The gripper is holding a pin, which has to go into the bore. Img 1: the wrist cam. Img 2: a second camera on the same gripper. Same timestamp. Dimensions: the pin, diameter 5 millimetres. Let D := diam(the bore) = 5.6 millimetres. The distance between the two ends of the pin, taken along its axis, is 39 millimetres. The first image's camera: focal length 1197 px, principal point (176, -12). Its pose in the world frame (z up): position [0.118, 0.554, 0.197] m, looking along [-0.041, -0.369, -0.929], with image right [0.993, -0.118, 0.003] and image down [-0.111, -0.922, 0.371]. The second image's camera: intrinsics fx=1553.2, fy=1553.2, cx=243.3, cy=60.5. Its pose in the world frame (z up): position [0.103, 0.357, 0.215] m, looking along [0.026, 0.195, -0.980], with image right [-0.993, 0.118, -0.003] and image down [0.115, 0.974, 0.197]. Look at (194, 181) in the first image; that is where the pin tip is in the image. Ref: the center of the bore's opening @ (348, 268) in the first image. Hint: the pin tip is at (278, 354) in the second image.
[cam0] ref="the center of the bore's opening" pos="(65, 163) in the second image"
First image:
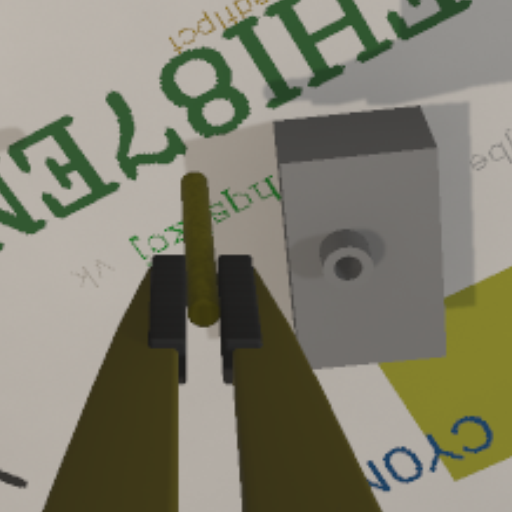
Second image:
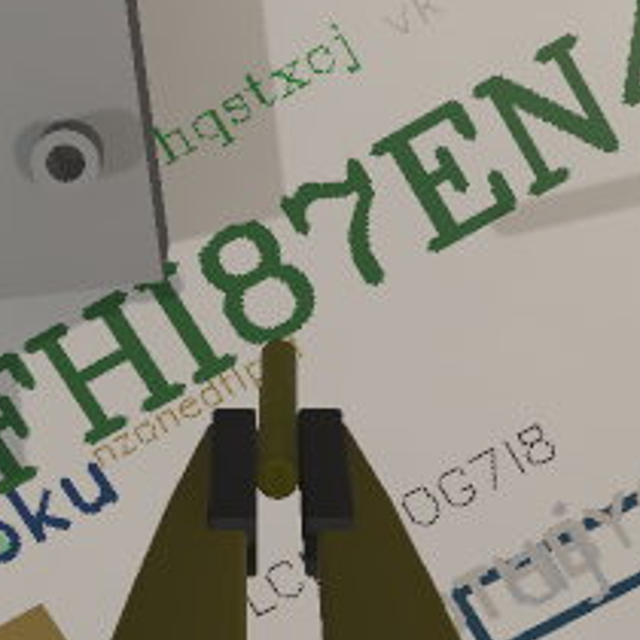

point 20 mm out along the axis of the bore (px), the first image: (363, 332)
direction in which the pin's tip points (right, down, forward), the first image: [-0.03, -0.37, 0.93]
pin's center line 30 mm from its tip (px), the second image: (277, 447)
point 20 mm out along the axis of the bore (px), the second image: (47, 203)
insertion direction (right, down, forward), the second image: [0.00, -0.20, 0.98]
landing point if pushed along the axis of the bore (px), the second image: (277, 330)
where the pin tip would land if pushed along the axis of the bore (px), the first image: (193, 156)
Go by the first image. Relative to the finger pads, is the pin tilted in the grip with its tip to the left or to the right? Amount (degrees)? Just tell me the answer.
left, 1 deg
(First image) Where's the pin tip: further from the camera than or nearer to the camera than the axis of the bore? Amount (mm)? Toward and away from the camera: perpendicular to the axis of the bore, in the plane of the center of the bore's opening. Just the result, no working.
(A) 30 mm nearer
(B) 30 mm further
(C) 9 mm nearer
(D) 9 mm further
A
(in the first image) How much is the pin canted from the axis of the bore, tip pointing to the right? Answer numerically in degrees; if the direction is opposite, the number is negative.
-1
